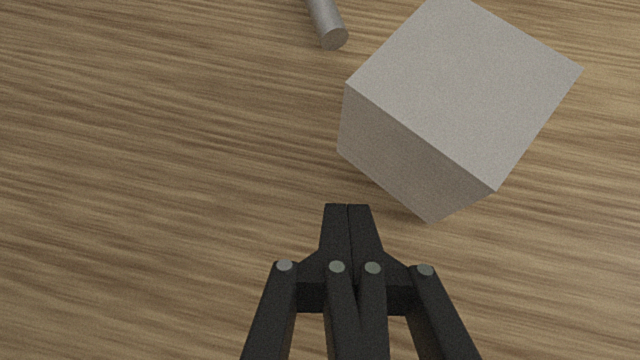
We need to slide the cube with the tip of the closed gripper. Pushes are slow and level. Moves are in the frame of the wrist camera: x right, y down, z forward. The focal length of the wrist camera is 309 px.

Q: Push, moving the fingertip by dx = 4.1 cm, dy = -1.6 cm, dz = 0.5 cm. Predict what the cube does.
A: It slides, and turns counterclockwise by about 20° (seen from above).
